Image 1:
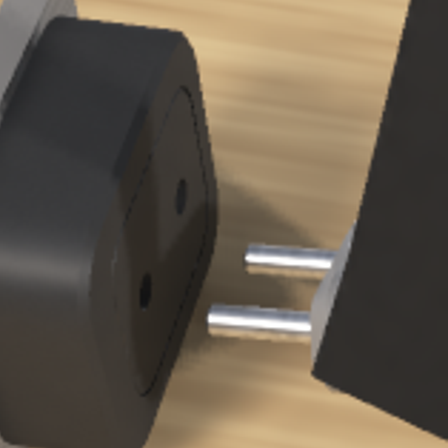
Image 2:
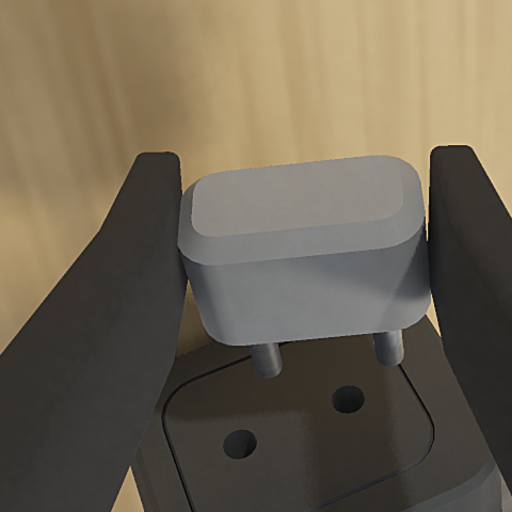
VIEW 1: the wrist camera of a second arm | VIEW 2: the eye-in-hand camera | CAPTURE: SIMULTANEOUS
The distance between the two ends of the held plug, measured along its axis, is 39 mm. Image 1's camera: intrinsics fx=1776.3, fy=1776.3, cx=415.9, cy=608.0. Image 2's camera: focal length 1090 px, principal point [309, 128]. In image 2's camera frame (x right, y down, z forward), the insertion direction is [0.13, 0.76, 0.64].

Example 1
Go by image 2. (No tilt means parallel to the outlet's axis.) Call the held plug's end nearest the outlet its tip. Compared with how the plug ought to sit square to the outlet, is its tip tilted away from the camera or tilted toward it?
Away from the camera

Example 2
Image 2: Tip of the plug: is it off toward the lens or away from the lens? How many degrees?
Away from the lens, 3.9°

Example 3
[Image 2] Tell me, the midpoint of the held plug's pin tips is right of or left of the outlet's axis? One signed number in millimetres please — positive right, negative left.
7.4

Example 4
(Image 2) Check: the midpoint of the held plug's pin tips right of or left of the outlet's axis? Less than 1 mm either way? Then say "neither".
Right

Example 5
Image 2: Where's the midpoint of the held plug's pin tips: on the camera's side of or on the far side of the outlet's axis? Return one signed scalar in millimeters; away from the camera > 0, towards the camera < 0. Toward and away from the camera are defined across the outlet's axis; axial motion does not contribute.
0.6

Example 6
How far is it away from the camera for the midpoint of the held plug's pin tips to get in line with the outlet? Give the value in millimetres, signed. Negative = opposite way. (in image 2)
-0.6

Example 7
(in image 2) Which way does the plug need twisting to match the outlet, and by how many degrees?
Counterclockwise, 20.5°

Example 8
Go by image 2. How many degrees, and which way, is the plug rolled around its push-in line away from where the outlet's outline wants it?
20.5° clockwise.

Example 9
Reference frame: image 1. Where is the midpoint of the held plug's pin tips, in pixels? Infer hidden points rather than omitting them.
[229, 287]

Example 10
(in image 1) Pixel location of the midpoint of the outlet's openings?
[163, 243]

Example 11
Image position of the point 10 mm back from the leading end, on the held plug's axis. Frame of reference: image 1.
[296, 293]

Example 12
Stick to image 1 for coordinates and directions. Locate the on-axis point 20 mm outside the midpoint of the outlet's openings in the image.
[295, 261]

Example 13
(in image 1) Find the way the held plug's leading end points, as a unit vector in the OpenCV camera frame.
[-0.98, -0.11, 0.17]

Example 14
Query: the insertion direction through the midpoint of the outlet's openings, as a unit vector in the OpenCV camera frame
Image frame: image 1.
[-0.98, -0.16, 0.13]

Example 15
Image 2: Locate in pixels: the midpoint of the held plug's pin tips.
[329, 362]

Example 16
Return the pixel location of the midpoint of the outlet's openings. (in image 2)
[294, 421]

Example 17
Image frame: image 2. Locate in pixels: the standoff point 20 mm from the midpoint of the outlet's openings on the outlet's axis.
[276, 343]

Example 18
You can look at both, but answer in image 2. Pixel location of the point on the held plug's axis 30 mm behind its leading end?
[305, 238]

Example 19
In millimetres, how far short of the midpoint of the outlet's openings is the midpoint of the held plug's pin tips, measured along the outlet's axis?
12.0 mm

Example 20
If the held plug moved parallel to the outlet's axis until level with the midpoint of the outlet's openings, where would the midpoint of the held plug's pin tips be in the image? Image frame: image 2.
[338, 408]

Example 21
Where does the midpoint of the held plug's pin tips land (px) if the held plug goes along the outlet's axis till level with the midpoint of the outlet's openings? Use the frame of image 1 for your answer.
[149, 276]

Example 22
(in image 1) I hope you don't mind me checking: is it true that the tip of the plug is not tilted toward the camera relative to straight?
Yes
